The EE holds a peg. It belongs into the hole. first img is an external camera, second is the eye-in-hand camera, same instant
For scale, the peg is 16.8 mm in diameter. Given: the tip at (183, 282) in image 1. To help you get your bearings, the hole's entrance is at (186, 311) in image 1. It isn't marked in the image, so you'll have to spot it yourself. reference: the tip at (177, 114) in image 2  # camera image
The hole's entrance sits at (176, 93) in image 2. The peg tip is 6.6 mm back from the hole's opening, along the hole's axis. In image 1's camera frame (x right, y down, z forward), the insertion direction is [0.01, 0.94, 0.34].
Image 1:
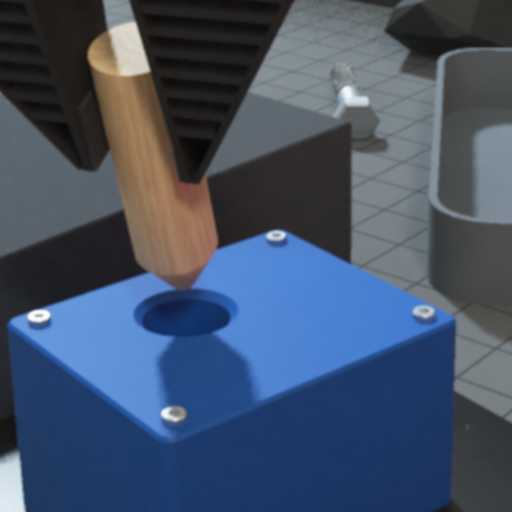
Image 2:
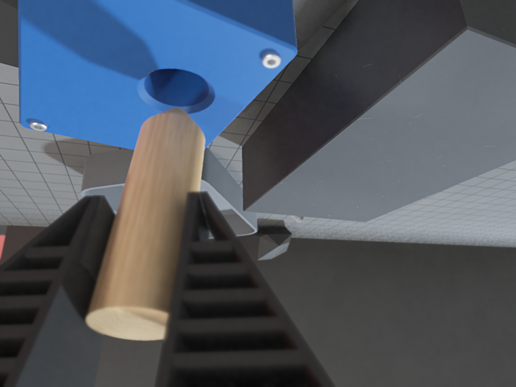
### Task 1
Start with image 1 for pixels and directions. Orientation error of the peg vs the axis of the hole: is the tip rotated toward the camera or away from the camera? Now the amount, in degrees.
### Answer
Away, 18 degrees

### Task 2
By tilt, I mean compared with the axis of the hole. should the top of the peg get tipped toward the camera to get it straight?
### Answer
no

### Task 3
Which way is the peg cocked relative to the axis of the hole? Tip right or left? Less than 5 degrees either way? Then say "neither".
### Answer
Right

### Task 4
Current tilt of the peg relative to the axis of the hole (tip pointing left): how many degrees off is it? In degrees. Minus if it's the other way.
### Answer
-7
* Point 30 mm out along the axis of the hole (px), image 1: (180, 176)
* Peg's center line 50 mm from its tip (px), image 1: (142, 87)
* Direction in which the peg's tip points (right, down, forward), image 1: [0.11, 0.78, 0.61]
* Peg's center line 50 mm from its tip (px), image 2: (145, 279)
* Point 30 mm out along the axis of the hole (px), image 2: (171, 192)
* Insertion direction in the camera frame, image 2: [-0.04, -0.94, 0.35]
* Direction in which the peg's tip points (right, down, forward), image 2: [-0.01, -0.77, 0.63]
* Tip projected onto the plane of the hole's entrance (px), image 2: (178, 94)
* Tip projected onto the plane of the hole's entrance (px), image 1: (184, 310)
